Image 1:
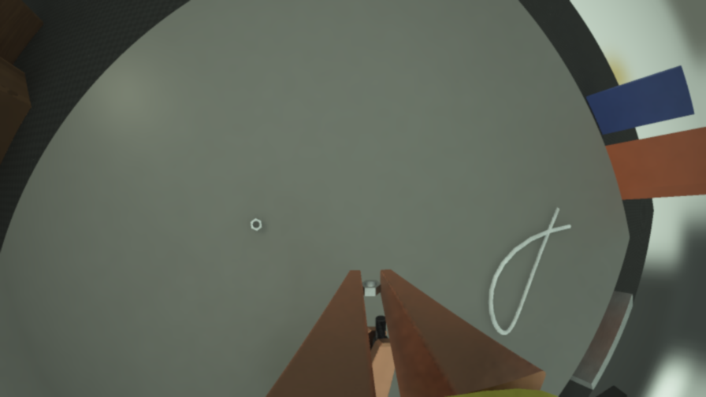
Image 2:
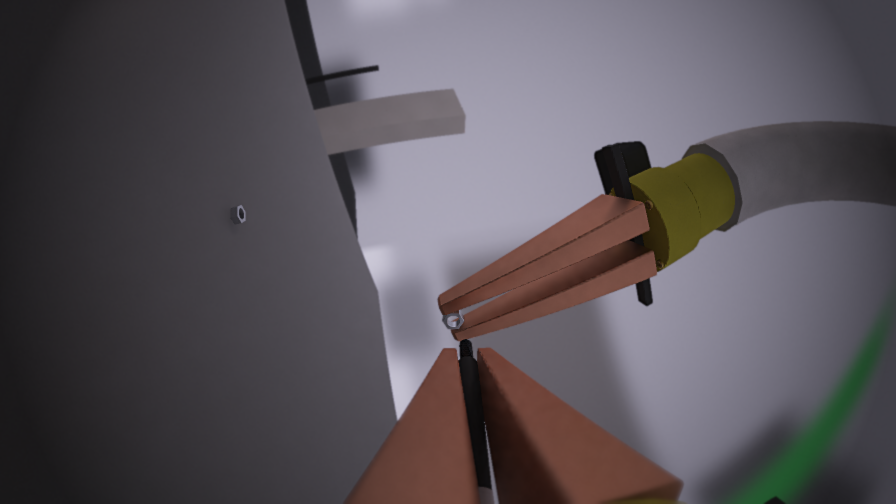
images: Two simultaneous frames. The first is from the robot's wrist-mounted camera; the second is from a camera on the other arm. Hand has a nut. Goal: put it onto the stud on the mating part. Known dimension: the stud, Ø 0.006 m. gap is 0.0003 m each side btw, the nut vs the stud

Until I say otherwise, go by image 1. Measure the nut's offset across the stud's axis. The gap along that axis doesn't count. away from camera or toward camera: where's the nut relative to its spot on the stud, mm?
away from camera, 3.3 mm

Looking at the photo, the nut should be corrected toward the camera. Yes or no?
Yes

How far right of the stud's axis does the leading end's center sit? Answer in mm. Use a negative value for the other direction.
-5.3

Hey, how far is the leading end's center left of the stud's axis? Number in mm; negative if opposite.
5.3
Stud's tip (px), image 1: (380, 318)
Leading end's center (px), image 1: (370, 292)
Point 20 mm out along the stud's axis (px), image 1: (380, 286)
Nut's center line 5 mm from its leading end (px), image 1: (370, 284)
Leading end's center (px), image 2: (453, 321)
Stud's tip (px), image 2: (465, 344)
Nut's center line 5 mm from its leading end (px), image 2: (453, 316)
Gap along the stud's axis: 15.0 mm
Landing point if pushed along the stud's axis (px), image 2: (453, 338)
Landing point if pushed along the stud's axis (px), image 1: (371, 314)

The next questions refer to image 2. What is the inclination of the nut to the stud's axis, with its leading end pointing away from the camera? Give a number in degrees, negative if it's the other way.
0
